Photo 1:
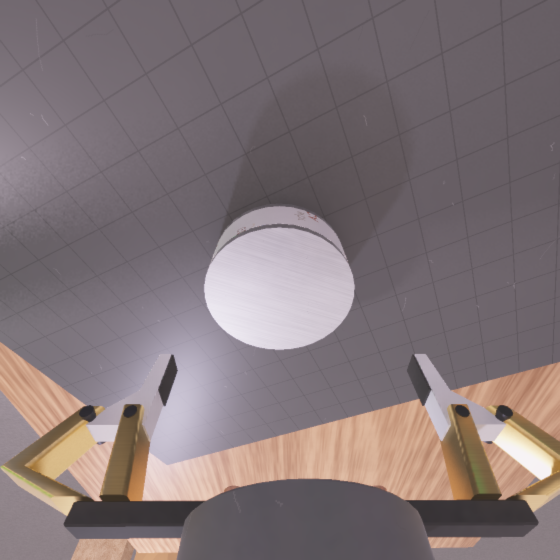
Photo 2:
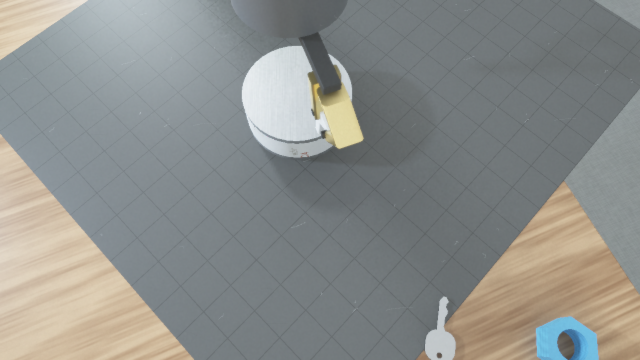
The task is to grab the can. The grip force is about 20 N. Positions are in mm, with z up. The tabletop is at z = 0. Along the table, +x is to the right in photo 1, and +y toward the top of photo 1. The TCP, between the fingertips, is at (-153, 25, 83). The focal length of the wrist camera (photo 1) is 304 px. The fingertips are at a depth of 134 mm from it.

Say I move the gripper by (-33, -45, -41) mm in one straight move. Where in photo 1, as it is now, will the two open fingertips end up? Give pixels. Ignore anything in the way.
(154, 361) and (316, 361)

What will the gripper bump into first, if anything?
Nothing
